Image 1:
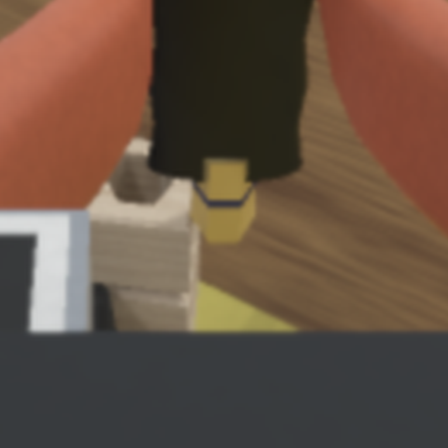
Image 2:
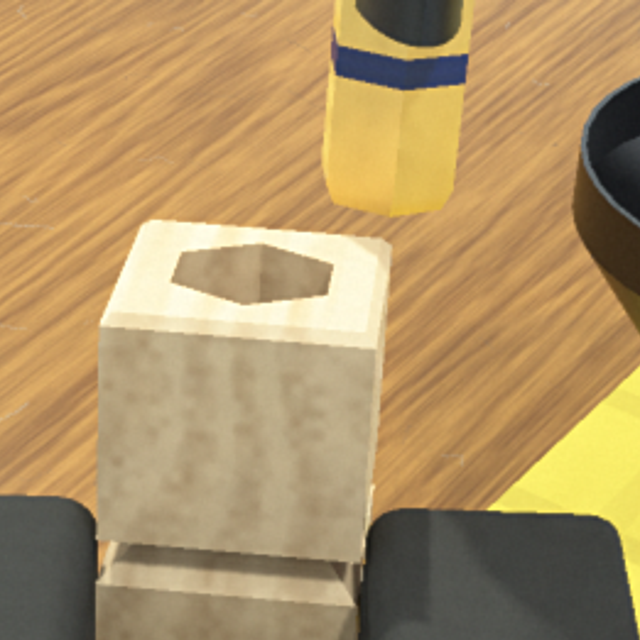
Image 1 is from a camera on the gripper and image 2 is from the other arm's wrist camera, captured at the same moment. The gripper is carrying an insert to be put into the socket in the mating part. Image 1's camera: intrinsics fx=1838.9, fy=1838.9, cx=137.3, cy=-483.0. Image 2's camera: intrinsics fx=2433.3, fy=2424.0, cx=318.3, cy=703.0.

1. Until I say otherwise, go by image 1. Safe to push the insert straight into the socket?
Not yet. Twist the insert 7.8 degrees clockwise, as seen from its rear end. Shift the insert 7 mm to the left and 5 mm further from the camera. Then slide it straight in.
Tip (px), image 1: (221, 222)
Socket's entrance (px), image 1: (139, 178)
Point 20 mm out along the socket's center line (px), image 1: (140, 13)
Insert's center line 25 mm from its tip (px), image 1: (230, 15)
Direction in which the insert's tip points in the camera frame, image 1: [0.00, 0.86, 0.52]
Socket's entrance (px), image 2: (253, 273)
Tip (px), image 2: (384, 196)
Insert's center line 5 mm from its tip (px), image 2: (397, 66)
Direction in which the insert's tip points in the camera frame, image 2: [-0.08, 0.86, 0.50]
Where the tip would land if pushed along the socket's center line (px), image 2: (383, 211)
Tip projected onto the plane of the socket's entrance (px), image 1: (221, 227)
